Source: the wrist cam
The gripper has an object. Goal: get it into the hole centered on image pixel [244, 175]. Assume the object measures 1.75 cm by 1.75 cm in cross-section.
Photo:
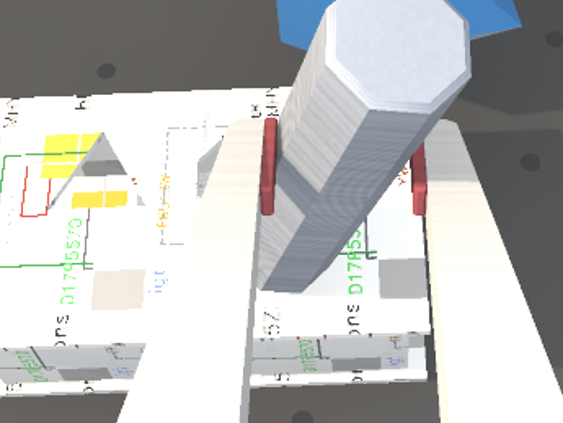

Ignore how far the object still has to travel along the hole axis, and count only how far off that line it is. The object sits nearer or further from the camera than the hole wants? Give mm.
Nearer, 17 mm.
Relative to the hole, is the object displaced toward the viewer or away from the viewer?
Toward the viewer
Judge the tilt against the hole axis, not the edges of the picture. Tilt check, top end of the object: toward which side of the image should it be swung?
Left
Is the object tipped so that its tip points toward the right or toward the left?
Its tip points toward the left.
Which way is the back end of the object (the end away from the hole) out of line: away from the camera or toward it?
Toward it
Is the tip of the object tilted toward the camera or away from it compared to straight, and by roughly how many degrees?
Away from the camera, 11°
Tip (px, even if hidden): (281, 244)
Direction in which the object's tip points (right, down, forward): [-0.20, 0.44, 0.87]
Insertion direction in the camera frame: [0.04, 0.57, 0.82]
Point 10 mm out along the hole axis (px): (239, 150)
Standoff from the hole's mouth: 0.3 cm
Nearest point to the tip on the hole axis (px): (243, 167)
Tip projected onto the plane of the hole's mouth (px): (282, 252)
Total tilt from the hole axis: 16 deg
